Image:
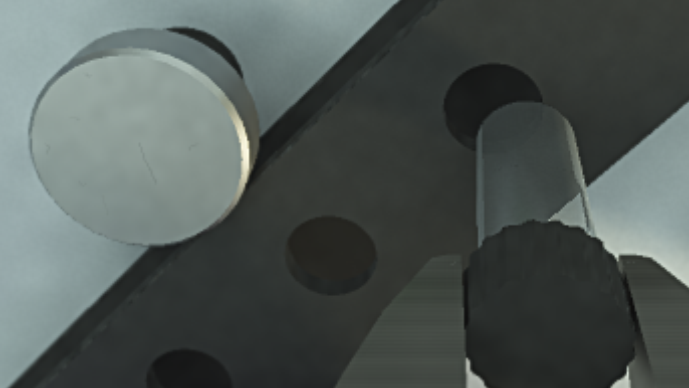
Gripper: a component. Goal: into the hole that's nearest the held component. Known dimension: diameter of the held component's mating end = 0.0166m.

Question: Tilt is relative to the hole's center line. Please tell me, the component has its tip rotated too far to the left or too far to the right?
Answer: Too far to the right.

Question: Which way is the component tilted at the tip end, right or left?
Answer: Right

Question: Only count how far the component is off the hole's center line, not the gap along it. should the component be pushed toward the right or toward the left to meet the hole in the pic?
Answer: toward the left

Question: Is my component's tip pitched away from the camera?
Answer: No.

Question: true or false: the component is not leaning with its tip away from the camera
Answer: true

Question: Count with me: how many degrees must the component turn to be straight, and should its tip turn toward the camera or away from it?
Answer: 2.7 degrees, away from the camera.

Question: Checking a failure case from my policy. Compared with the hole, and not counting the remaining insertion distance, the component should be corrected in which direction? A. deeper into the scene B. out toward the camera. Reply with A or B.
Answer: B

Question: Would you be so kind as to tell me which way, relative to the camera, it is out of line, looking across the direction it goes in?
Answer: Away from the camera
